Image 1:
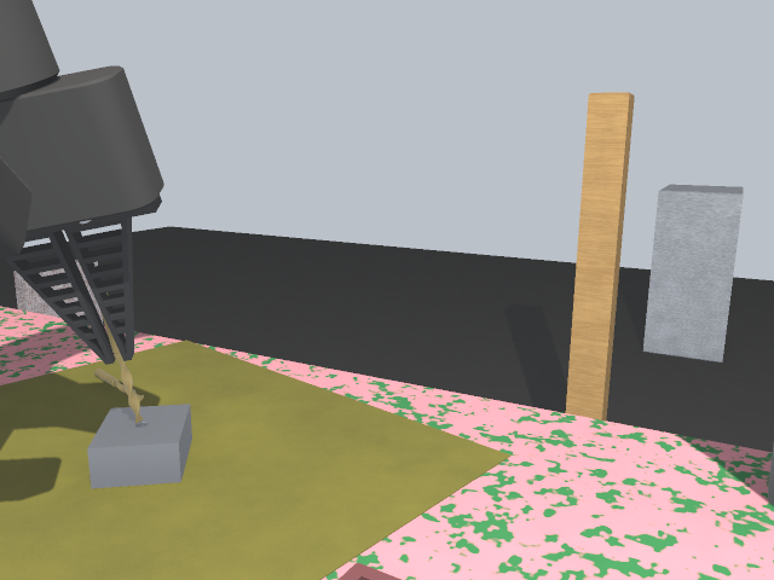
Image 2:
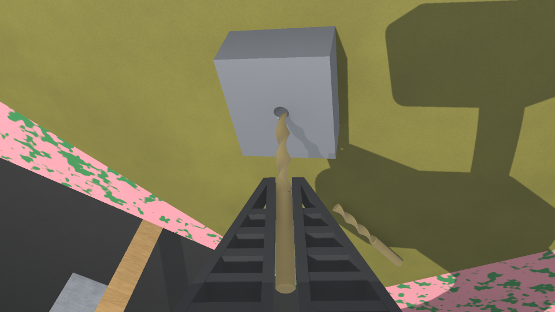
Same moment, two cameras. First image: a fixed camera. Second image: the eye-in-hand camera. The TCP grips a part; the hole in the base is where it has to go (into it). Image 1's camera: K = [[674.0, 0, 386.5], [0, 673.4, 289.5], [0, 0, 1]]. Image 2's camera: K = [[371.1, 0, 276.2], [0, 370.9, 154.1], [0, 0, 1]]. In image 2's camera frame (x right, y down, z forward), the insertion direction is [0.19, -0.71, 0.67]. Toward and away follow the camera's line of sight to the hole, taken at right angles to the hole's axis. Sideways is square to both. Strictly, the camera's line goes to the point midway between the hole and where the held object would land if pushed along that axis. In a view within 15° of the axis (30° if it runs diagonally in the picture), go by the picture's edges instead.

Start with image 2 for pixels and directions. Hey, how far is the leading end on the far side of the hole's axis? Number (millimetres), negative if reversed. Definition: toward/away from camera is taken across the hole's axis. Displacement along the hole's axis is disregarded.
0.0
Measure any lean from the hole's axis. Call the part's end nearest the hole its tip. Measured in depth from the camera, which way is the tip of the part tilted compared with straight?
Away from the camera
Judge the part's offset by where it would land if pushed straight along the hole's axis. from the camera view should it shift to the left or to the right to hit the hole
to the left
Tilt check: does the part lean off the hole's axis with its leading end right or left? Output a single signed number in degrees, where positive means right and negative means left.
-11
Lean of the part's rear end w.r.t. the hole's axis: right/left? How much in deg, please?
11° right
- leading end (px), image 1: (139, 420)
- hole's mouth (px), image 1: (141, 424)
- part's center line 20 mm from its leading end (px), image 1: (128, 384)
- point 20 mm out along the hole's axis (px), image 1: (138, 388)
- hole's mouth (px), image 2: (281, 113)
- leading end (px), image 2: (282, 117)
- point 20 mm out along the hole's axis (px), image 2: (270, 149)
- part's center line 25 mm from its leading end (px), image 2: (283, 164)
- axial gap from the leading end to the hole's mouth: 2.1 mm
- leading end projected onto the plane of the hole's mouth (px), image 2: (283, 113)
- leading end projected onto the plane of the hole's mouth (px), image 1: (139, 424)
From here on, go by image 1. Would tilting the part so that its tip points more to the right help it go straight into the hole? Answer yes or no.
no
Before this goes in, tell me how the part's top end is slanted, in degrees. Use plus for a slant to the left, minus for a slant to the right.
+11°
